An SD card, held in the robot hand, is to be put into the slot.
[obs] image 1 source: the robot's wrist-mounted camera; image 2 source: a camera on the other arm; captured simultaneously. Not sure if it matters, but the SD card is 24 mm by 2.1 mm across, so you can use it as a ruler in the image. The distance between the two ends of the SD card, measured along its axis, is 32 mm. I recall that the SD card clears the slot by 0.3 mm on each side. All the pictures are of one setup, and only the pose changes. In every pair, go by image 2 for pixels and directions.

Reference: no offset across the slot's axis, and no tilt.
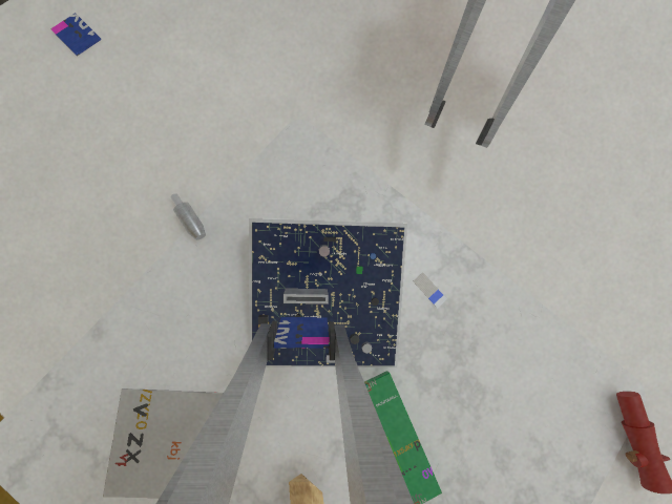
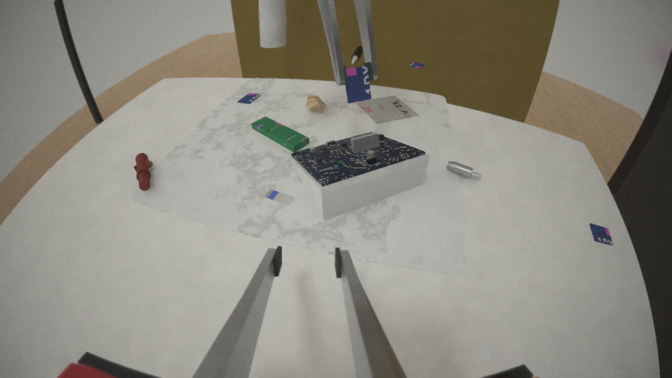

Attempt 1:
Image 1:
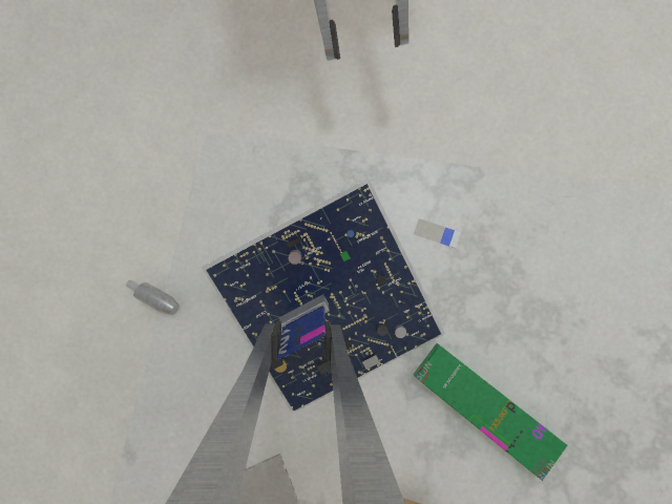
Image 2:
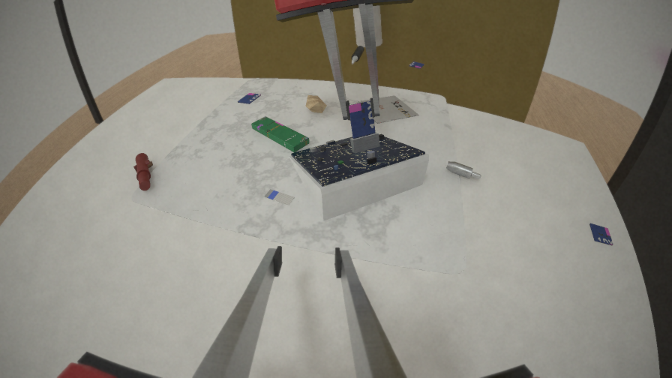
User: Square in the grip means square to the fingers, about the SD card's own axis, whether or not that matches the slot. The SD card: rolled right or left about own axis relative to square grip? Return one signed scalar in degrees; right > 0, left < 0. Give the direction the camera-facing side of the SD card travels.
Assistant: 30

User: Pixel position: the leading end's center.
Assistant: x=364, y=135

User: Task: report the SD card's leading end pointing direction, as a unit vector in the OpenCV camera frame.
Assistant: [0.16, 0.89, 0.43]

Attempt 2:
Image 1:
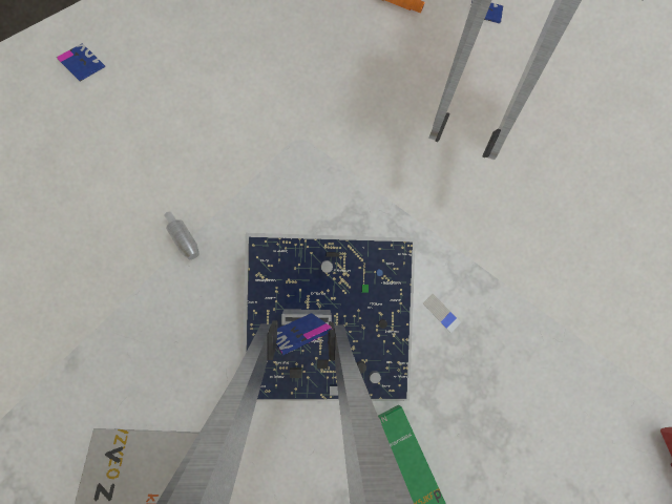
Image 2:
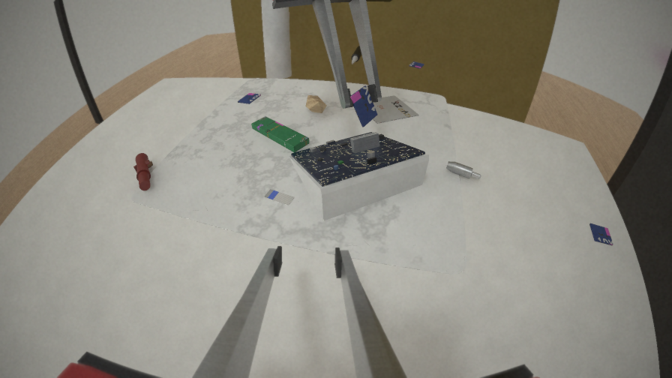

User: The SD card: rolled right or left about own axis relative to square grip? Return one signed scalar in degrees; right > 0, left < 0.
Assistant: 22

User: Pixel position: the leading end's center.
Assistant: x=370, y=120

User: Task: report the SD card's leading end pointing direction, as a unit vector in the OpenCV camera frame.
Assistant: [0.40, 0.76, 0.51]
